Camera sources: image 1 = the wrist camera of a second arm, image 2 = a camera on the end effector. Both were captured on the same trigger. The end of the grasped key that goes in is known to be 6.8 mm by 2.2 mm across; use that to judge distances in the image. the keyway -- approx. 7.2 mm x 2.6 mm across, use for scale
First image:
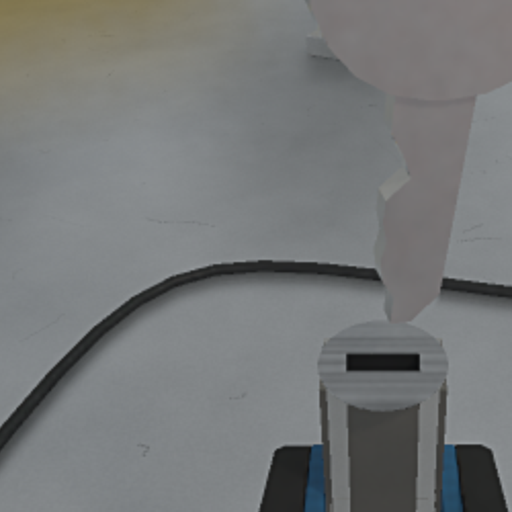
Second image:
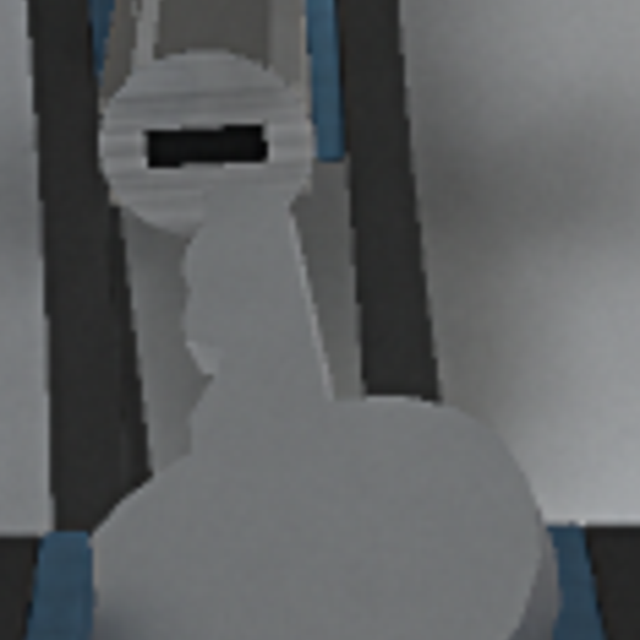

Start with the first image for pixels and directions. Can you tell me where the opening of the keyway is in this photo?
(383, 362)
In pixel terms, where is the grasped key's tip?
(397, 315)
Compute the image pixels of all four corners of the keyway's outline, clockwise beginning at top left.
(346, 353), (419, 353), (420, 371), (345, 372)
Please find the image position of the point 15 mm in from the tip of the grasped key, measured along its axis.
(418, 176)
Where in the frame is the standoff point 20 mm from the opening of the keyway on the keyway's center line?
(382, 185)
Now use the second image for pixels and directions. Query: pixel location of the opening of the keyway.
(206, 145)
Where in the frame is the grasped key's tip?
(226, 201)
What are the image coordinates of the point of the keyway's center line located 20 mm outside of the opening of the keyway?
(192, 341)
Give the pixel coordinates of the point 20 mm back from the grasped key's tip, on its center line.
(262, 413)
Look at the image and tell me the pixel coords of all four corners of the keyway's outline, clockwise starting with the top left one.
(143, 130), (265, 122), (268, 160), (147, 168)
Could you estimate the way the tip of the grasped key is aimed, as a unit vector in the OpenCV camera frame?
[-0.13, -0.38, 0.92]
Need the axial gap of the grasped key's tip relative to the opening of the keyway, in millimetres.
6
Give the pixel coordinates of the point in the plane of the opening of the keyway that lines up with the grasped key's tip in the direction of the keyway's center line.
(228, 147)
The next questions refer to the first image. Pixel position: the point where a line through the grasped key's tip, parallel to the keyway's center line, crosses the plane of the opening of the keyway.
(396, 364)
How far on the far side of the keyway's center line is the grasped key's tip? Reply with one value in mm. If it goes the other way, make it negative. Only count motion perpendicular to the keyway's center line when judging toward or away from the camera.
0
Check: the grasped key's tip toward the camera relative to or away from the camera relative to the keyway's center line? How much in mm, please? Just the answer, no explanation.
0 mm
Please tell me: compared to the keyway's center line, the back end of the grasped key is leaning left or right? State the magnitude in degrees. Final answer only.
7° right
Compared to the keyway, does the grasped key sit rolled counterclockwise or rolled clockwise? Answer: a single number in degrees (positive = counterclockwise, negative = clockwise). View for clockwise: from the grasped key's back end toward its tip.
16
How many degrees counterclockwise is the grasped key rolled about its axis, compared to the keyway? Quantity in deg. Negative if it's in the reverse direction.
16
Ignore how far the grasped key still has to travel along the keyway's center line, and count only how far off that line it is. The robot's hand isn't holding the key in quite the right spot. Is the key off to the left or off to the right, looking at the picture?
It's off to the right.
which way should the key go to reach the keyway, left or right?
left
